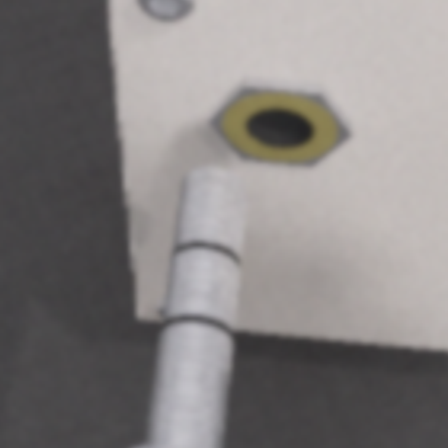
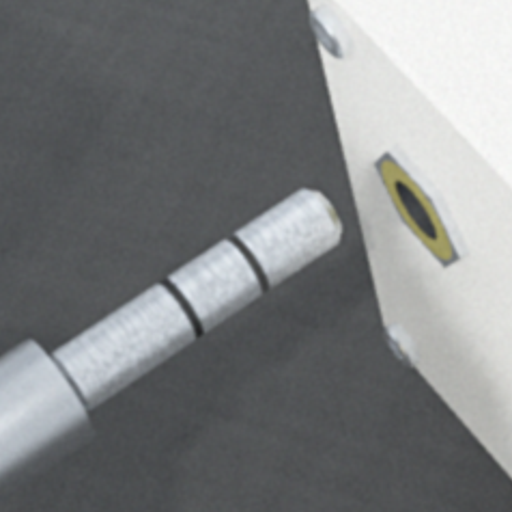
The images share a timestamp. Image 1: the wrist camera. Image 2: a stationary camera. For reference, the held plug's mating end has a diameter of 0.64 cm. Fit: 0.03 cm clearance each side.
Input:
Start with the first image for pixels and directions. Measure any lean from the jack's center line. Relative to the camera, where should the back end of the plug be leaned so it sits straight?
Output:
Away from the camera
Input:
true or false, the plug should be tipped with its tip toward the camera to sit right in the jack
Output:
true
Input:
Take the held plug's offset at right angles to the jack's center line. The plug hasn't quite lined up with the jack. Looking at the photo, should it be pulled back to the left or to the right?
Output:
It should be pulled back to the right.
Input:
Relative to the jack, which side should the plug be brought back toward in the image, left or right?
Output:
Right
